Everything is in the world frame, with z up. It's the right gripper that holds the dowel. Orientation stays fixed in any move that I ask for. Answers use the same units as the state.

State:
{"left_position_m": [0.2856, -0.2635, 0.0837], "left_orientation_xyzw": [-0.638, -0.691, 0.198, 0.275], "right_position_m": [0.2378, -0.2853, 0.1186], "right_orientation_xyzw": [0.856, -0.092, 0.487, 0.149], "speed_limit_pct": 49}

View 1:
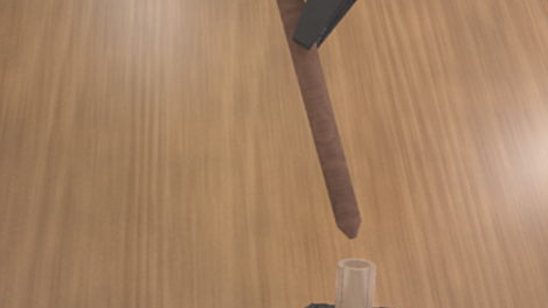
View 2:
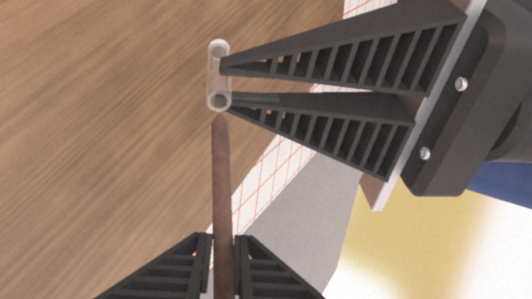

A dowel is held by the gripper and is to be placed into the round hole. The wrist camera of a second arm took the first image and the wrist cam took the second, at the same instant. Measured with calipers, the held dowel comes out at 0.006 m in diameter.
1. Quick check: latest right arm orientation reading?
[0.856, -0.092, 0.487, 0.149]

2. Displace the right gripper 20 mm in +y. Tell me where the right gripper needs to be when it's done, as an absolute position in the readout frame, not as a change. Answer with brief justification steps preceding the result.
Now at [0.2378, -0.2853, 0.1186]
Move by [0.0000, 0.0200, 0.0000]
x: 0.2378 + 0.0000 = 0.2378
y: -0.2853 + 0.0200 = -0.2653
z: 0.1186 + 0.0000 = 0.1186
Answer: [0.2378, -0.2653, 0.1186]
